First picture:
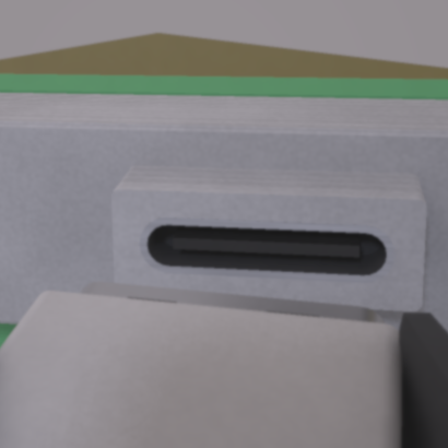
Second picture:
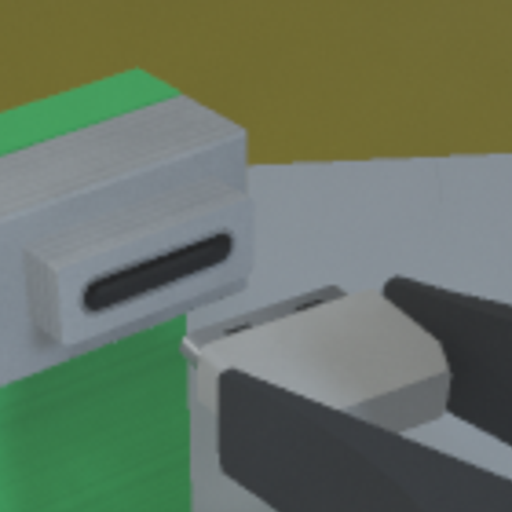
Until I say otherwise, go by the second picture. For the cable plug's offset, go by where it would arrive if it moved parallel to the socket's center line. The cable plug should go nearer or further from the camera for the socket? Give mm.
Further, 5 mm.
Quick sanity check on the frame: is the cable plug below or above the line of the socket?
Above
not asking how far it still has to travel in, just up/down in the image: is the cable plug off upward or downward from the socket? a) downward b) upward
b
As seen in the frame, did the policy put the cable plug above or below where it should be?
Above
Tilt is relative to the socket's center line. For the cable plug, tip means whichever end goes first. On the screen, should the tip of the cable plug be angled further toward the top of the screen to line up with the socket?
No
